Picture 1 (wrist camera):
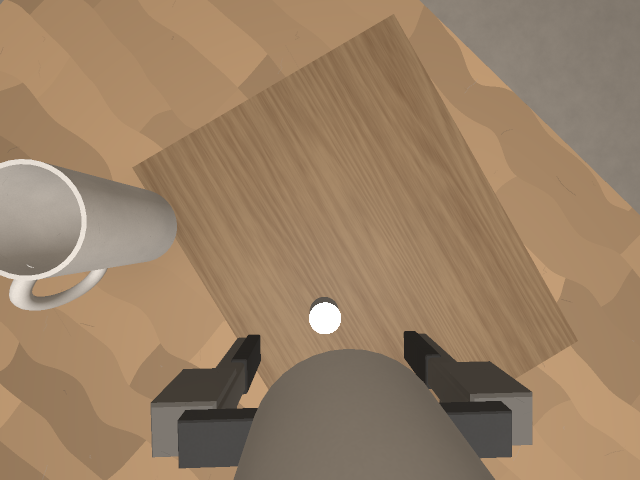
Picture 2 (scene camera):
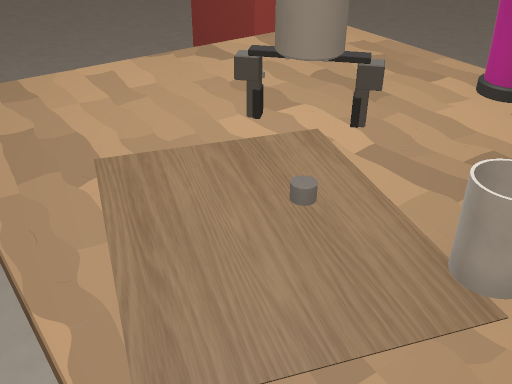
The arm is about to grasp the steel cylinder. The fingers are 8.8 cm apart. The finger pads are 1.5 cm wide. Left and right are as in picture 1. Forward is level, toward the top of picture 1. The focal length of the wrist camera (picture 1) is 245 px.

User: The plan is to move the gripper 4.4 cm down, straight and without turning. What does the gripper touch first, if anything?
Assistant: Nothing
